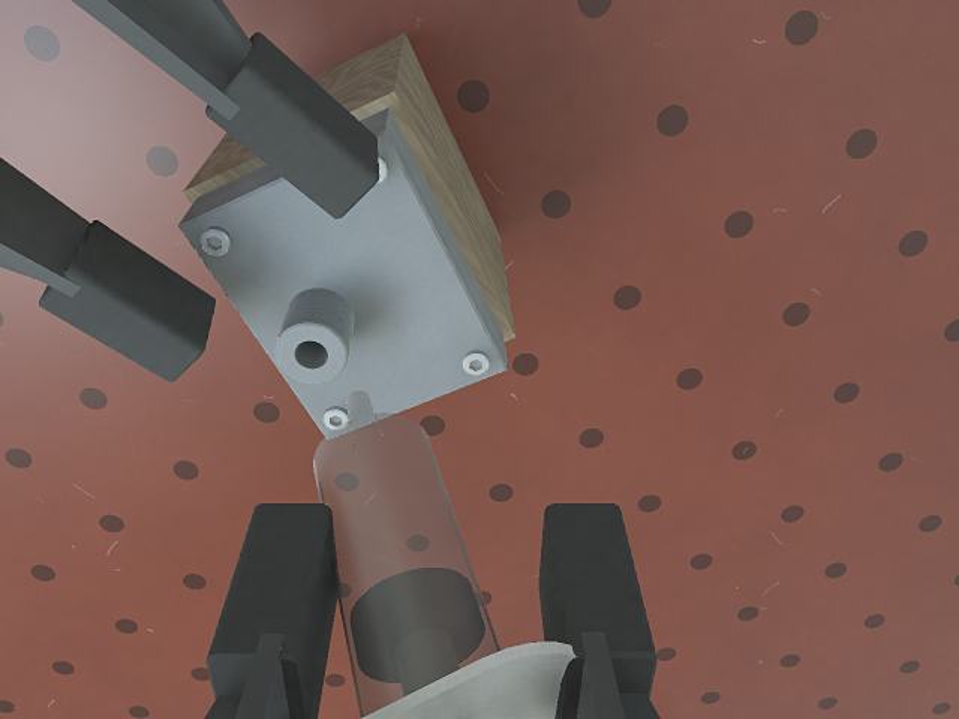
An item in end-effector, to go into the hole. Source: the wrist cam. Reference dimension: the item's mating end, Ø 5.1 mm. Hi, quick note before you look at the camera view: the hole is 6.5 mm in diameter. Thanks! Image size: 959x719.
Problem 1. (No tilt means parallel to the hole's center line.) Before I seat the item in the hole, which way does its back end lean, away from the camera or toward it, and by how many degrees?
Away from the camera, by 5 degrees.
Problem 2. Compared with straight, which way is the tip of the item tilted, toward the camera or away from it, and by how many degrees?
Toward the camera, 5°
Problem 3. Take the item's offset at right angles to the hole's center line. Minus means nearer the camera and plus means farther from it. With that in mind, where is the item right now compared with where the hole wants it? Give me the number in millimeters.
-5.0 mm
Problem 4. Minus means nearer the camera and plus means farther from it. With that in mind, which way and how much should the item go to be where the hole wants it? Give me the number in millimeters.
+5.0 mm
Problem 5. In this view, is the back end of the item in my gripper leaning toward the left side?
No
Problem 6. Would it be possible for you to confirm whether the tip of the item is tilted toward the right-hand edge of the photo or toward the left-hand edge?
It is tilted toward the left-hand edge.
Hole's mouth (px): (311, 355)
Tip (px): (357, 399)
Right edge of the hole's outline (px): (327, 358)
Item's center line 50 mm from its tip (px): (424, 653)
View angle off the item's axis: 43 degrees
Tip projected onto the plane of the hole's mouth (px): (365, 343)
